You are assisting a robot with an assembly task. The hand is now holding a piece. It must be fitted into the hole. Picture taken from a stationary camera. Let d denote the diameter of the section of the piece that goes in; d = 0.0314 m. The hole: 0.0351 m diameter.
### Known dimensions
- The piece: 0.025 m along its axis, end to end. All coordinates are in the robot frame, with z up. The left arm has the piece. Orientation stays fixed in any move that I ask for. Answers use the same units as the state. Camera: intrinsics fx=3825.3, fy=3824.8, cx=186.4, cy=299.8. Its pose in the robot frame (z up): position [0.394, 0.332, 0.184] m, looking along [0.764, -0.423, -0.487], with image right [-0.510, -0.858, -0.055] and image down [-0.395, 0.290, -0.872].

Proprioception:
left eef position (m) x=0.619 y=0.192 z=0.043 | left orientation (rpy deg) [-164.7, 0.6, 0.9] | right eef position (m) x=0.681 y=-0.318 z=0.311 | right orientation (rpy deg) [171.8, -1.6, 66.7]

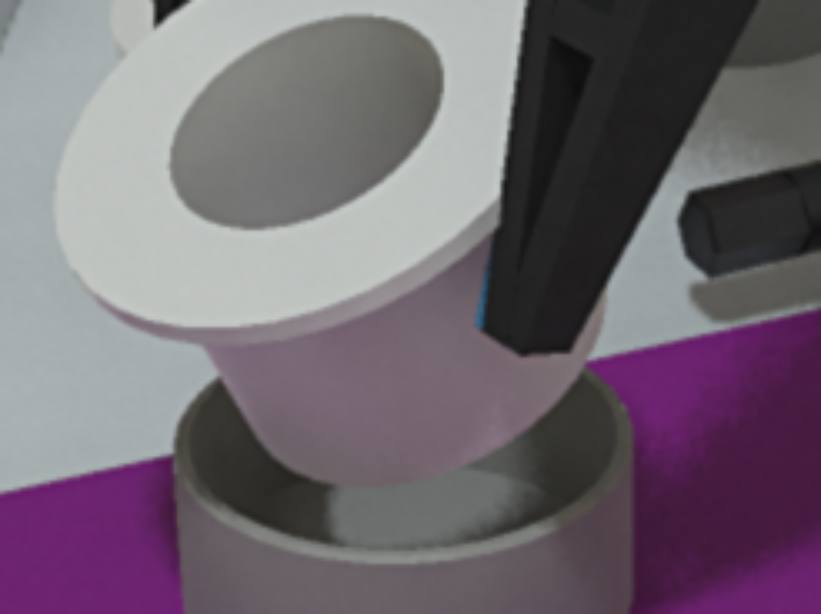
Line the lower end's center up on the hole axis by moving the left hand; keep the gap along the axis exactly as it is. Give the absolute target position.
x=0.619 y=0.194 z=0.043
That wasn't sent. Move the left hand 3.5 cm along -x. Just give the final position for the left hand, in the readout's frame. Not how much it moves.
x=0.584 y=0.192 z=0.043
